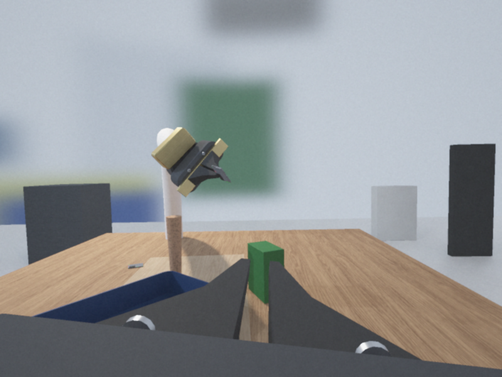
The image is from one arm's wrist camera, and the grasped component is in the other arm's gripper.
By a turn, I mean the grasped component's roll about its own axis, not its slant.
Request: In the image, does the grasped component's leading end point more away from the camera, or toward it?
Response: Toward
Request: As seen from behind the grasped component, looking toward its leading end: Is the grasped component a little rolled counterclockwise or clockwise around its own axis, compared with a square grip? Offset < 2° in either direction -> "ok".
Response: Counterclockwise
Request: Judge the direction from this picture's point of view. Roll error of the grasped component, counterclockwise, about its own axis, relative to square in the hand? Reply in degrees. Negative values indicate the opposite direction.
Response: -11
